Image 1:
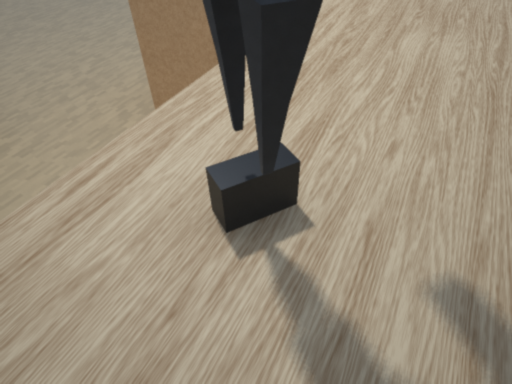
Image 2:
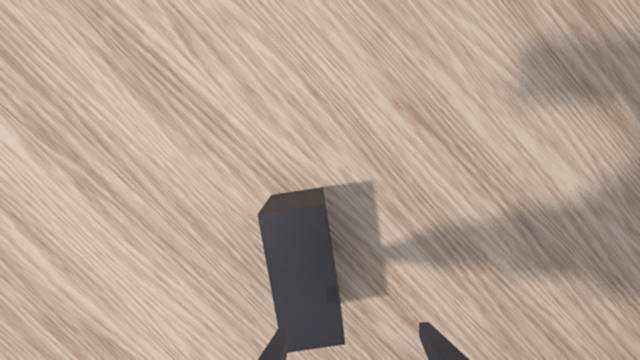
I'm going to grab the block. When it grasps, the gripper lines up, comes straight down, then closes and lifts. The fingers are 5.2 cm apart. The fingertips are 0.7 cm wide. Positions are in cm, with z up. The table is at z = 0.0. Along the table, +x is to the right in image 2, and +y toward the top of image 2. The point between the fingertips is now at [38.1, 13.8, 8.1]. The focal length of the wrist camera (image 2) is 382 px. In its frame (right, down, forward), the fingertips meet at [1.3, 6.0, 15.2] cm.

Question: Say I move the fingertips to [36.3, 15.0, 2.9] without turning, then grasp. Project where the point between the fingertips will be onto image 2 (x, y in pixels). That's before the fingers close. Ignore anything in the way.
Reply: [313, 258]

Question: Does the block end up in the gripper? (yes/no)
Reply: yes

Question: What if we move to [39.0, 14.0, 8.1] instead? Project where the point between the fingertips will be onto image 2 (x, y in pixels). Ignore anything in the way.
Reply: [377, 328]

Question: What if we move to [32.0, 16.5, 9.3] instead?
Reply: [186, 281]
